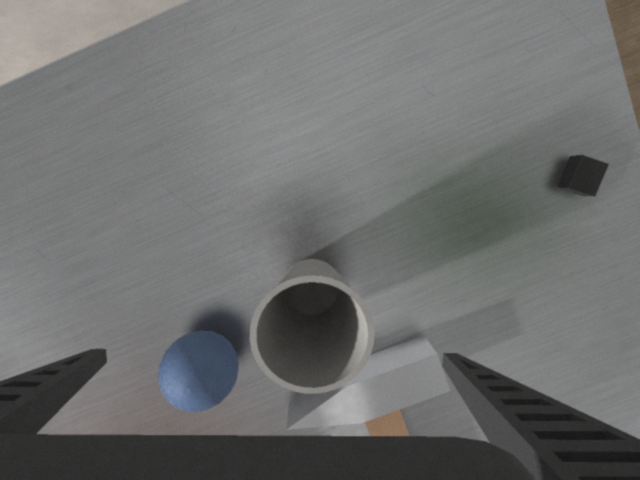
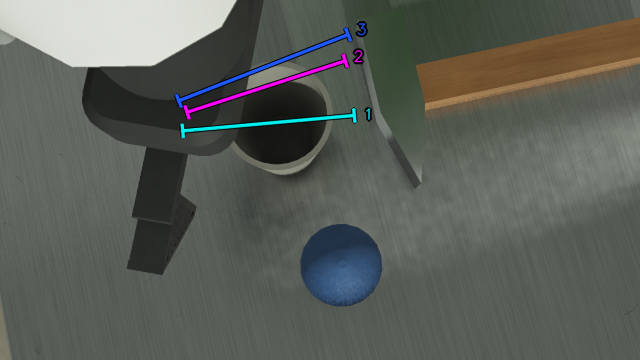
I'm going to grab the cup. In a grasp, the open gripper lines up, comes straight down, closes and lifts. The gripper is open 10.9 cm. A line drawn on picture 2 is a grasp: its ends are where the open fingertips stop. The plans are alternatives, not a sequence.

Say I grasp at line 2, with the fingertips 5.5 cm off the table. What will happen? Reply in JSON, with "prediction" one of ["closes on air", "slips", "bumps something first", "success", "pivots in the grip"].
{"prediction": "slips"}

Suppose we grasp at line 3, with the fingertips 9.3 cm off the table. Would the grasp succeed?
No
